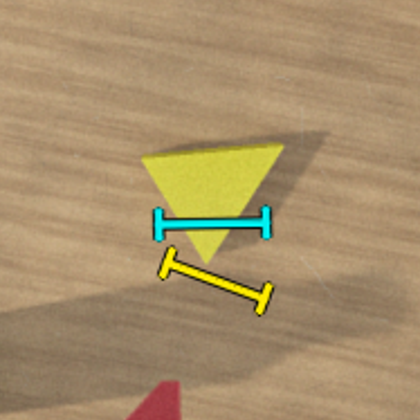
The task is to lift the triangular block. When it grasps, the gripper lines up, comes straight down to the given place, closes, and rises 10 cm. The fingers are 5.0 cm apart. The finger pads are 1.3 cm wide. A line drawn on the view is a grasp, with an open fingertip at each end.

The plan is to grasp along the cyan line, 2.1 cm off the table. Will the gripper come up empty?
Yes.
